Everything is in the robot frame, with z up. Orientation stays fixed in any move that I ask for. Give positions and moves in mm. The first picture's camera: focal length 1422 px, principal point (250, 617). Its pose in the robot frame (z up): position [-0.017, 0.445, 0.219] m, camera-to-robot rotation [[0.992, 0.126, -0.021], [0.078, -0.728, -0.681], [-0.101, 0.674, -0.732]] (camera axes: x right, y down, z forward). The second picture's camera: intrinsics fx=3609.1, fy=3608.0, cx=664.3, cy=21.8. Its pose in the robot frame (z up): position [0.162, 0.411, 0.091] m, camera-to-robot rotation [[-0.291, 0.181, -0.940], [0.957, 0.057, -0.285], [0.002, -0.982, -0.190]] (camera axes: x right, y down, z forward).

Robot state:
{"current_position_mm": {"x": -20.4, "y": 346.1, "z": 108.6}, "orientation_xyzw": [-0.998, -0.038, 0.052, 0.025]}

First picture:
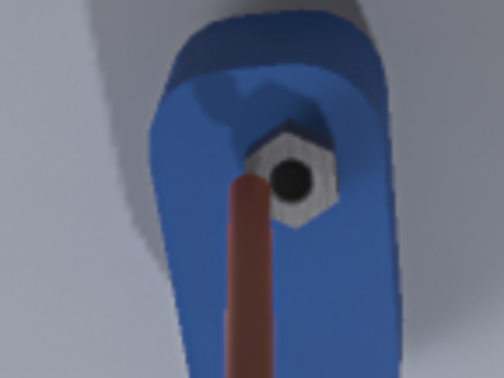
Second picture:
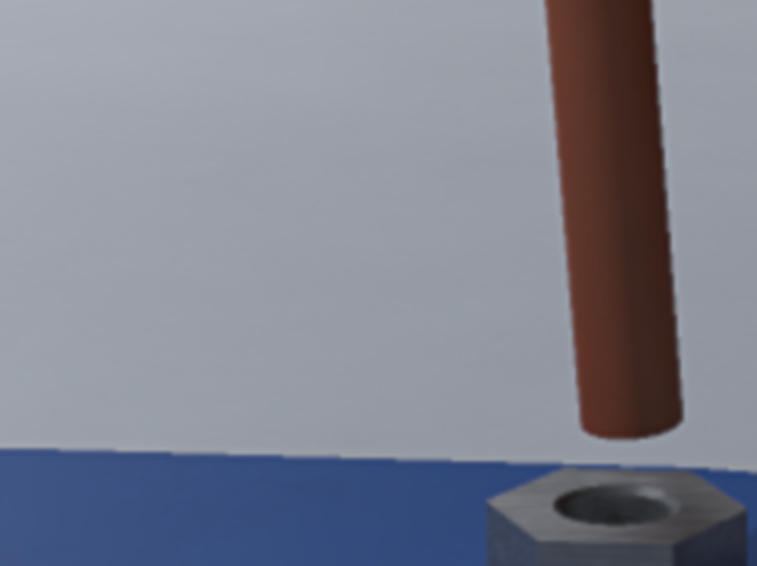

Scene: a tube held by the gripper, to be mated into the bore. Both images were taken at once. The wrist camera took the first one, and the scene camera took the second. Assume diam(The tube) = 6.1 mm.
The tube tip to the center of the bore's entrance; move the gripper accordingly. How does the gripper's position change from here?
{"x": 5.6, "y": 0.8, "z": -3.3}
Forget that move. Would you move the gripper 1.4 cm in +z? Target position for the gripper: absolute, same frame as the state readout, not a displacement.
{"x": -20.4, "y": 346.1, "z": 122.6}
